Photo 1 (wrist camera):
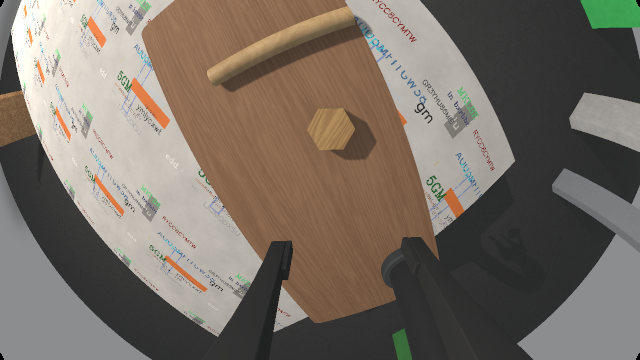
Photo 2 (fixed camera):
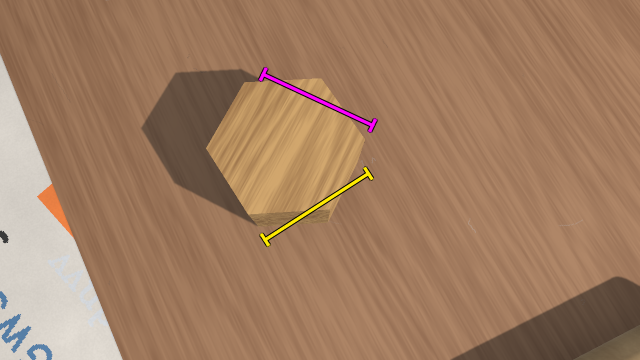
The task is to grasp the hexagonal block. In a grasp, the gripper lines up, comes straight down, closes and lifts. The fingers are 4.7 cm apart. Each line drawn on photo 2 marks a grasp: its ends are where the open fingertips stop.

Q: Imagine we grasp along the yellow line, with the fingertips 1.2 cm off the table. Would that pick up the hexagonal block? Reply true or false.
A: false
